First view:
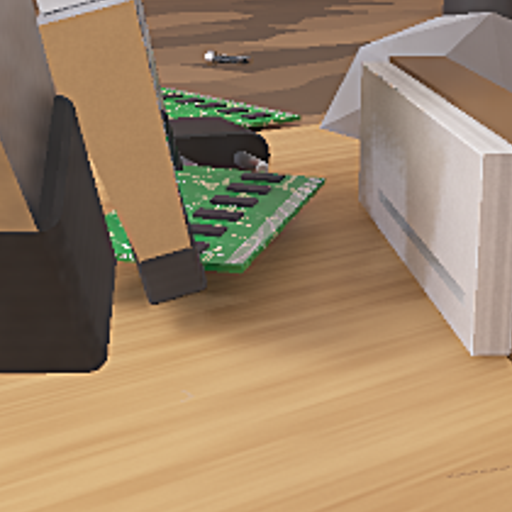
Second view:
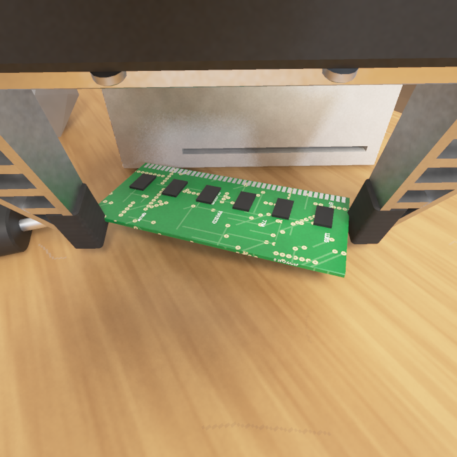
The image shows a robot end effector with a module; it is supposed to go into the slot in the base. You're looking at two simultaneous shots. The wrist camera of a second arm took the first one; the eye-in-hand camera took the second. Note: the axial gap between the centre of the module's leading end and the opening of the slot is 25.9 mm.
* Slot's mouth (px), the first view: x=415, y=239
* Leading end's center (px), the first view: x=289, y=219
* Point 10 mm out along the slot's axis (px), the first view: x=371, y=240
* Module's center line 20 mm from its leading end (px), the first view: x=206, y=211
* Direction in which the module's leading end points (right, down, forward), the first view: [0.98, 0.10, -0.16]
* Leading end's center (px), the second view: x=238, y=180
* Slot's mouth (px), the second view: x=274, y=150
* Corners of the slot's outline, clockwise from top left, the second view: x=183, y=148, x=366, y=145, x=364, y=151, x=184, y=154
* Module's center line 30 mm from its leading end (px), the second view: x=212, y=224
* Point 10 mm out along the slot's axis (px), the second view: x=277, y=160
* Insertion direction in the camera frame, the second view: [-0.01, -0.67, 0.74]
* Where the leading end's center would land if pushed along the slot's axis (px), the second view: x=236, y=149
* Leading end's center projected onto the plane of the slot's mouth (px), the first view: x=399, y=217

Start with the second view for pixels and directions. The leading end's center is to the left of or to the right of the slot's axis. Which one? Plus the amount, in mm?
Left, 17.6 mm

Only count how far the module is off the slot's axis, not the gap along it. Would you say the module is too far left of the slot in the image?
Yes

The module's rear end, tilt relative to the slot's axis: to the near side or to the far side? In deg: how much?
Near side, 6 degrees

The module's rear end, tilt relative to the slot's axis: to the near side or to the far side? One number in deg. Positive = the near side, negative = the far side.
+6

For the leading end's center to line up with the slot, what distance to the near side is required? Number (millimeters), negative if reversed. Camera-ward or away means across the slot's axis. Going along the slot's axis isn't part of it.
-4.2
